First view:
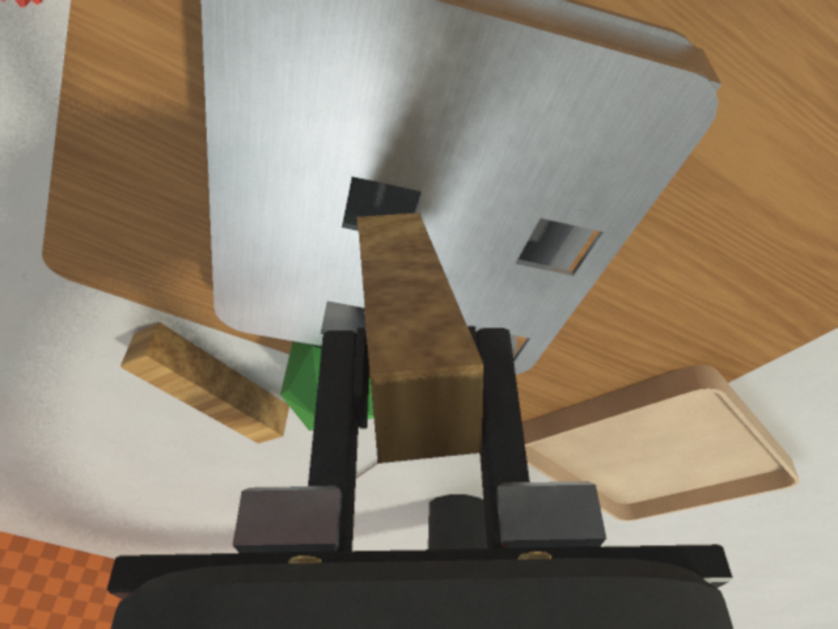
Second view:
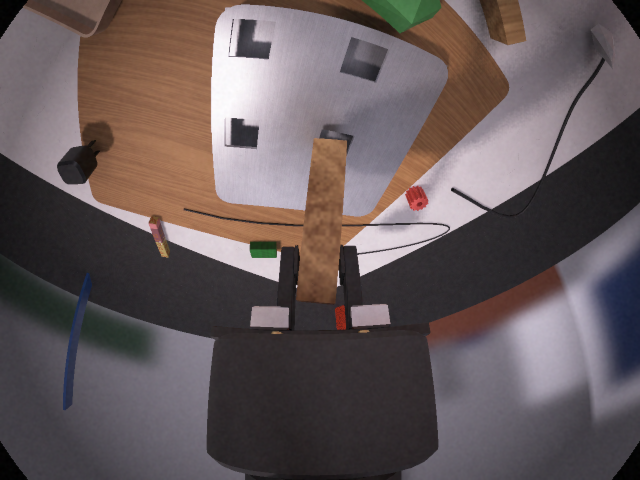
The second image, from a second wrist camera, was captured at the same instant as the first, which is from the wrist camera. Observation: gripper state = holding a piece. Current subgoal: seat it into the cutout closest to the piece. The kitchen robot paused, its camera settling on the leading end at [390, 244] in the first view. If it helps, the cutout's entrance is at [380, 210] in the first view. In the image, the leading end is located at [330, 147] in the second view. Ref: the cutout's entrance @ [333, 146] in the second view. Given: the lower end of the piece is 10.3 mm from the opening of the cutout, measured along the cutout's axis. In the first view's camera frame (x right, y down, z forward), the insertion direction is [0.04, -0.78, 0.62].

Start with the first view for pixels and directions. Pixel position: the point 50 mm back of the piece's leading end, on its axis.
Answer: [404, 307]

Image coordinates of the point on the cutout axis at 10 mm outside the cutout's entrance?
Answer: [377, 230]

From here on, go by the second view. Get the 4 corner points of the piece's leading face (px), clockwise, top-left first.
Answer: [315, 138], [345, 140], [343, 155], [316, 153]

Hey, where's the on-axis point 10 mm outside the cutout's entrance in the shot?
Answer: [335, 153]

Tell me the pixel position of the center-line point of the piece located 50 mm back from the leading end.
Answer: [323, 218]

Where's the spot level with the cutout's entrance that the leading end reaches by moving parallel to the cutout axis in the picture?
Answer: [328, 139]

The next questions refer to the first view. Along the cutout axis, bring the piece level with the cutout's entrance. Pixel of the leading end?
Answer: [392, 223]

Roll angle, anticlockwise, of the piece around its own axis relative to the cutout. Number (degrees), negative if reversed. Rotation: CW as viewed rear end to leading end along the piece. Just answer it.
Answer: 15

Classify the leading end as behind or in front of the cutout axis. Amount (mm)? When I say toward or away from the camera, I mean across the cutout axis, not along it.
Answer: behind, 5.4 mm

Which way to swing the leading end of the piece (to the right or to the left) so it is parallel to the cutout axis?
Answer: right

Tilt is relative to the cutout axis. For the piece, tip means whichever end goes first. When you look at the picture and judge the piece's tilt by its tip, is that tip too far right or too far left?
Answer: The tip is too far left.

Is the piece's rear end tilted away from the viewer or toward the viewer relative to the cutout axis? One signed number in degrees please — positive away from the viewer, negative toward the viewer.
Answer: -26

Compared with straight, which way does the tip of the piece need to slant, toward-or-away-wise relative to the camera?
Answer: Toward the camera

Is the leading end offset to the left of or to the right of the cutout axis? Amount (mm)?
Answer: right, 4.6 mm

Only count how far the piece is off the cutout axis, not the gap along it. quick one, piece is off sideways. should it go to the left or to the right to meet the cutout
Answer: to the left

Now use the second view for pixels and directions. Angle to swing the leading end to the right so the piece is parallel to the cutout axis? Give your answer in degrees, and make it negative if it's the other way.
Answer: -14
